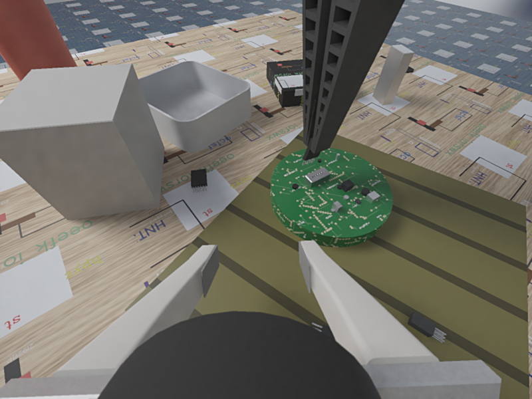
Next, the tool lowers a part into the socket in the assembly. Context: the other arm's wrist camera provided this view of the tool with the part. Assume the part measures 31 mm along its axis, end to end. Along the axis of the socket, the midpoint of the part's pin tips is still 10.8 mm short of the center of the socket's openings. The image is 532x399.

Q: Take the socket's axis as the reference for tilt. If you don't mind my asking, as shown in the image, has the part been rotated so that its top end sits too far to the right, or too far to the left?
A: Its top end sits 10° too far to the right.

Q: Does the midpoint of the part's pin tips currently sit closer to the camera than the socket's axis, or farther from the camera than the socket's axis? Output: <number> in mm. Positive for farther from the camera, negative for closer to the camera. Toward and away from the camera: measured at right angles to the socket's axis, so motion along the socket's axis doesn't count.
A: 0.1

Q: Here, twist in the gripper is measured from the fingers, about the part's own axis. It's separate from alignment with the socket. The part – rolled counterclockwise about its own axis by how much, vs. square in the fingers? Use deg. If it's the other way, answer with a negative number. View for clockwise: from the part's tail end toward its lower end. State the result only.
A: 3

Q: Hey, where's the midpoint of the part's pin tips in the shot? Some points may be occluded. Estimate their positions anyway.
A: (307, 163)

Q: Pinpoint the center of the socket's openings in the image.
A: (318, 174)

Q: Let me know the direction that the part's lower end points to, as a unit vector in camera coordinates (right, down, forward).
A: [-0.18, 0.59, 0.78]

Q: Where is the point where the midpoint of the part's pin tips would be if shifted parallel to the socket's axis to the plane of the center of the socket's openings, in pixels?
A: (306, 171)

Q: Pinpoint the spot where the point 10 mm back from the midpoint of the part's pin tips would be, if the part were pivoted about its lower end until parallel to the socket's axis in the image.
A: (309, 155)
